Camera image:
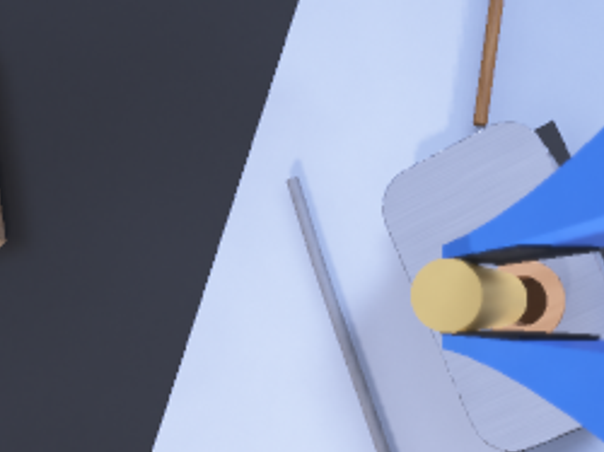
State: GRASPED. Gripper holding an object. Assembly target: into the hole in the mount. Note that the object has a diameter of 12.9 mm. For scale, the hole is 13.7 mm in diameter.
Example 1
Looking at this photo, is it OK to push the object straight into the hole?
Yes. It's lined up and straight, so guide it straight in.
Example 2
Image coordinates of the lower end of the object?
(499, 299)
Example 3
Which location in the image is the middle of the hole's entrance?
(521, 300)
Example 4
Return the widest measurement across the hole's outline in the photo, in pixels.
51 px
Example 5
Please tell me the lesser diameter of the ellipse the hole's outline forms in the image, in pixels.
50 px
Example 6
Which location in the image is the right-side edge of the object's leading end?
(527, 299)
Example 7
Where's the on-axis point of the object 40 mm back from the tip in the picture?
(456, 296)
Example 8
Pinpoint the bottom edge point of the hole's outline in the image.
(521, 326)
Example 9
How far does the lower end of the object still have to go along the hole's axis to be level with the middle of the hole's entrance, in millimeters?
Can't tell exactly when looking along the axis: probably 22 to 44 mm. A look from the side would settle it.
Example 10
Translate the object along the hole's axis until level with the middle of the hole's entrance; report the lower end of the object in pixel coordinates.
(521, 300)
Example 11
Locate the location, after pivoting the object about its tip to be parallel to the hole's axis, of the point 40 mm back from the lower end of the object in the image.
(456, 295)
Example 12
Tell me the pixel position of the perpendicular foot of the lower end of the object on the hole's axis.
(500, 299)
